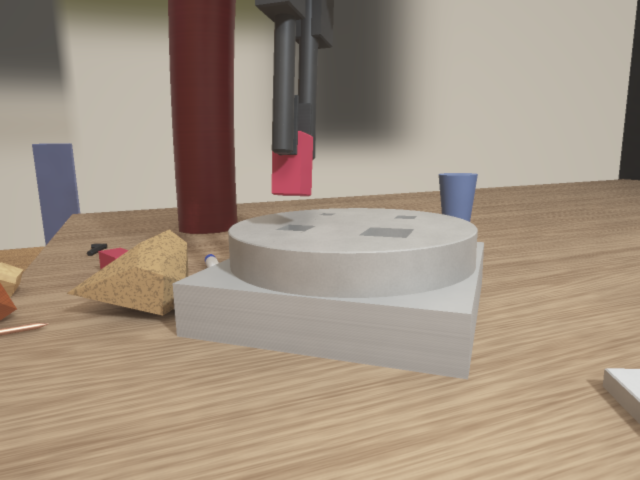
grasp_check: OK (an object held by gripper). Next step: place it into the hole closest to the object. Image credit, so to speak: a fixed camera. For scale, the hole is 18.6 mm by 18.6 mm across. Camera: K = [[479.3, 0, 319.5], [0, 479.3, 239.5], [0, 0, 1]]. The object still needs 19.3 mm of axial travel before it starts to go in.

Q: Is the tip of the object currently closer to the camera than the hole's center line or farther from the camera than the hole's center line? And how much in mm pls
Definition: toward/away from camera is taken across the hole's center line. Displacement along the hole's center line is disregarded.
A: Can't tell exactly from this view: somewhere between 6 mm closer and 9 mm farther. I'd look again from closer, or from another side.
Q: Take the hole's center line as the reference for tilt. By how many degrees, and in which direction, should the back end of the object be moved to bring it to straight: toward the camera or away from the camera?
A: 8°, toward the camera
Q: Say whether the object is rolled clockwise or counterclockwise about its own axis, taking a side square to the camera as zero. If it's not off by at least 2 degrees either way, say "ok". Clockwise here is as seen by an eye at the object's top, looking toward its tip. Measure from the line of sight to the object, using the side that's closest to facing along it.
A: clockwise
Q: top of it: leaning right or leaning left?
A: right
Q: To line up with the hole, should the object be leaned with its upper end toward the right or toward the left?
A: Its upper end should be leaned toward the left.
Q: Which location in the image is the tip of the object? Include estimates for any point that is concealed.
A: (291, 195)
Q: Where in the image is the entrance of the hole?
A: (296, 227)
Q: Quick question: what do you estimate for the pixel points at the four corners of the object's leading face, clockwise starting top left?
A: (273, 194), (299, 195), (309, 196), (284, 196)
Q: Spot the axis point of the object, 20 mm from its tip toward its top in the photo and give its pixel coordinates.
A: (292, 161)
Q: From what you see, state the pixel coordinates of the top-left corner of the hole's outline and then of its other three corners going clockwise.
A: (275, 229), (288, 224), (316, 225), (304, 231)
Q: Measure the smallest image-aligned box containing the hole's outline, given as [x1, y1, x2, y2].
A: [275, 224, 316, 231]
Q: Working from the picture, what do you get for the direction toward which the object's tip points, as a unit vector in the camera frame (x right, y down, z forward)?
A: [-0.03, 1.00, 0.06]
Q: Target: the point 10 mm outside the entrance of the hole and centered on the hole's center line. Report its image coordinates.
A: (295, 211)
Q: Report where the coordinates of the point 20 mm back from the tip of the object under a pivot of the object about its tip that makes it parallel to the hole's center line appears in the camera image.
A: (290, 161)
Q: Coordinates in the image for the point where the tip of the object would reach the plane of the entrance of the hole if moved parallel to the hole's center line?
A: (292, 227)
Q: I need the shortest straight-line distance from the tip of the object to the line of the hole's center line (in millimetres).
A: 2 mm
